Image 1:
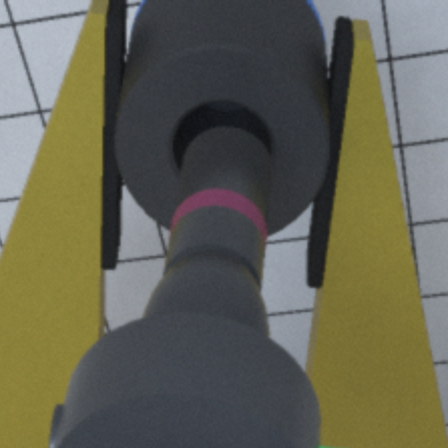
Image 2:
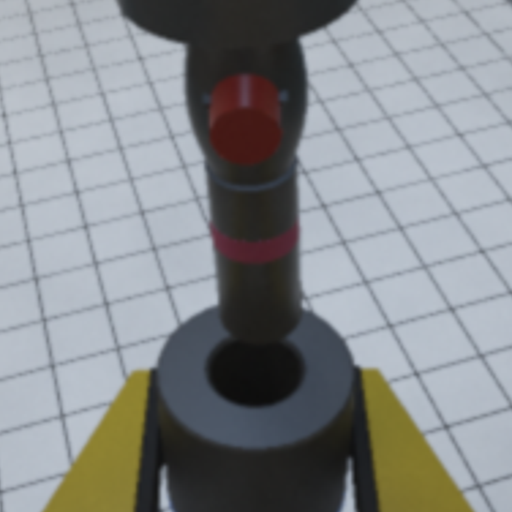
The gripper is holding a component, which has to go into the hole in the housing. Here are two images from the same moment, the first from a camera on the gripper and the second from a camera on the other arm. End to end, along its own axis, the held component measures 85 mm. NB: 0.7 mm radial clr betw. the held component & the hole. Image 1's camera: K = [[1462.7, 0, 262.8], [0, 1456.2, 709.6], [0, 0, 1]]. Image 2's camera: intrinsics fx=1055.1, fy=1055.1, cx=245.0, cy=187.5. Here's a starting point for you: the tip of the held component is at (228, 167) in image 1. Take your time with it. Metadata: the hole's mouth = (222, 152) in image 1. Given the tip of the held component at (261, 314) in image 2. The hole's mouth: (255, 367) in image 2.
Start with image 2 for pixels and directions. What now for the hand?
Swing the component's back end 2° right, pivoting on its tip. Shift the component 0.7 mm left and 2.2 mm closer to the camera. Then push it straight in.
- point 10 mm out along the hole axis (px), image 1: (219, 198)
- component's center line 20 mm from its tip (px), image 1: (214, 269)
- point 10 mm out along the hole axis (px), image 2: (254, 310)
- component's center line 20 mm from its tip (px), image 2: (252, 185)
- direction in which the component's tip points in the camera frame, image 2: [0.05, 0.77, 0.64]
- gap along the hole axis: 7.1 mm
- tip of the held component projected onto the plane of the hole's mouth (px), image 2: (261, 354)
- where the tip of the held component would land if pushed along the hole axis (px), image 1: (229, 134)
